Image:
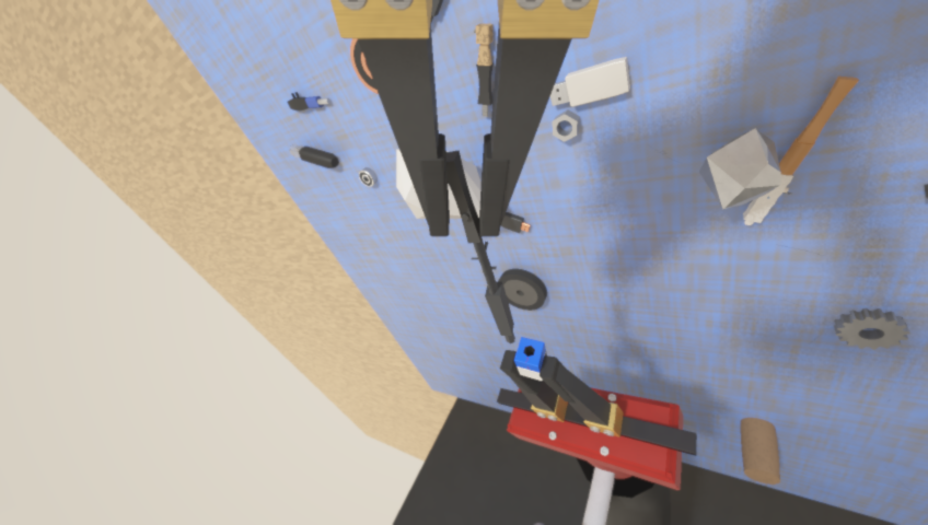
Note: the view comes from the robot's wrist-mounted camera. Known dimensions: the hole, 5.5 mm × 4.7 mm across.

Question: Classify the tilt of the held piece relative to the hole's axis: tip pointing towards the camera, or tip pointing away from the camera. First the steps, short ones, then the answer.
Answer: If it were straight, the held piece would be seen about 24° from end-on
It's seen about 36° from end-on
Its back end leans 36 - 24 = 12° away from the camera, so its tip points towards the camera
=> towards
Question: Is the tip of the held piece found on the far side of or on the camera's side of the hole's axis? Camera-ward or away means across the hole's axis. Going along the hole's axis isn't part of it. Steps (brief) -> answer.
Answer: Tip at (511, 340), hole at (529, 350)
Gap along the axis ≈ 2.2 mm
Pushed straight in, it lands at (511, 341)
Its miss has a component of 14.2 px away from the camera
Scale that way ≈ 1.94 px/mm
Offset = 14.2 / 1.94 = 7.3 mm
=> far side
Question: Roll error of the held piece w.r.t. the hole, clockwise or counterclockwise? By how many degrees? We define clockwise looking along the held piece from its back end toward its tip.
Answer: Unclear from this view: somewhere between 7 degrees counterclockwise and 35 degrees counterclockwise. A closer look or another angle would help.
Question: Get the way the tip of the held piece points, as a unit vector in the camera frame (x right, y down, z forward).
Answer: [0.28, 0.72, 0.63]
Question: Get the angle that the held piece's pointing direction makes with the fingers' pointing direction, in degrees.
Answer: 24 degrees
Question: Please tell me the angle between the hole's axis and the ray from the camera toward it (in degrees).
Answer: 21 degrees
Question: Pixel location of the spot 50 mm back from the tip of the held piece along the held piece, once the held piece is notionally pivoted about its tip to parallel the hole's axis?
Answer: (490, 289)
